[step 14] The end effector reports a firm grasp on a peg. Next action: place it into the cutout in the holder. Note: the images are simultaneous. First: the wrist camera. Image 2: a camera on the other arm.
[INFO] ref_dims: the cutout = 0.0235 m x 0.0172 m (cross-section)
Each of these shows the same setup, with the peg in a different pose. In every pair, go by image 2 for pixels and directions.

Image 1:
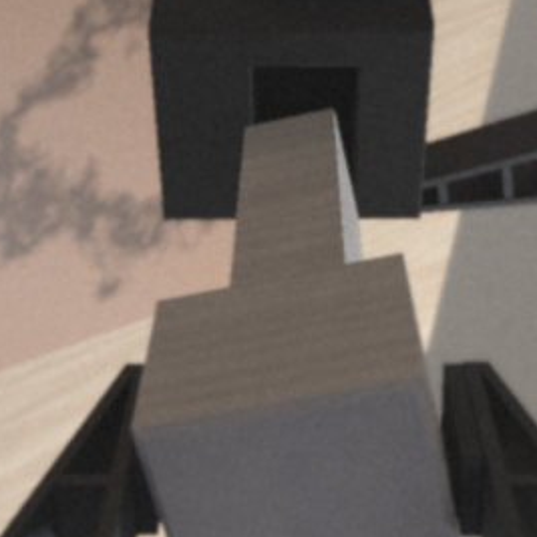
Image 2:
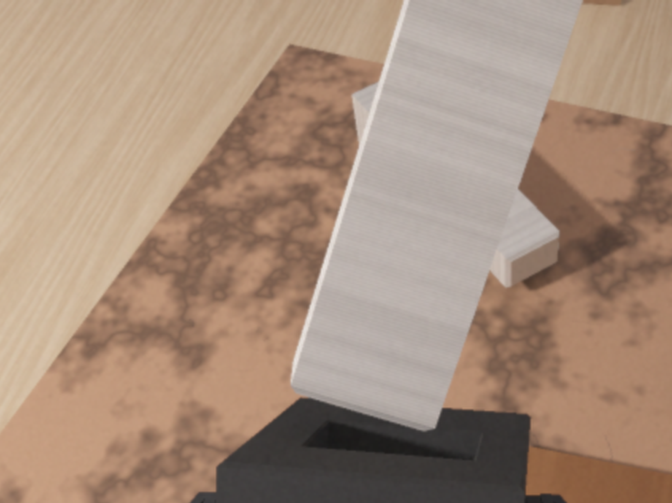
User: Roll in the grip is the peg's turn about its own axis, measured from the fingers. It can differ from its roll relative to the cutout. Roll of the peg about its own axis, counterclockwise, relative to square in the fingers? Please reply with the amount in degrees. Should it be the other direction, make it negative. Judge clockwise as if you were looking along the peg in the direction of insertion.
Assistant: 11.8
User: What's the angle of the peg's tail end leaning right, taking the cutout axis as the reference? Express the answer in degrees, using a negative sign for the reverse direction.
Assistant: 15.3
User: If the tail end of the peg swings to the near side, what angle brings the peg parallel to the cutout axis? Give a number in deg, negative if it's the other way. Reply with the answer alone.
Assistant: -2.5

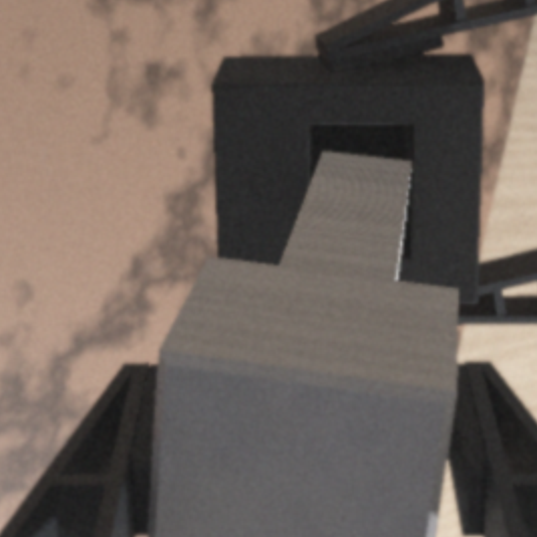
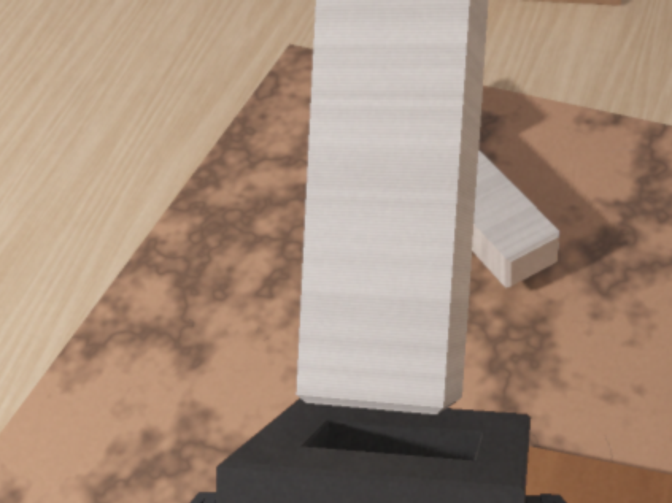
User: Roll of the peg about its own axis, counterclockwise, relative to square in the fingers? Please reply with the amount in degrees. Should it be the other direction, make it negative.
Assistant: -5.9
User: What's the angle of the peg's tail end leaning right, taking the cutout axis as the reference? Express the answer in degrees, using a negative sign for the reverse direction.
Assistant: 0.8
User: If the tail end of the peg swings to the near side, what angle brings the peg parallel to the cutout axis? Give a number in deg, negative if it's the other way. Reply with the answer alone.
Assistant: 4.9
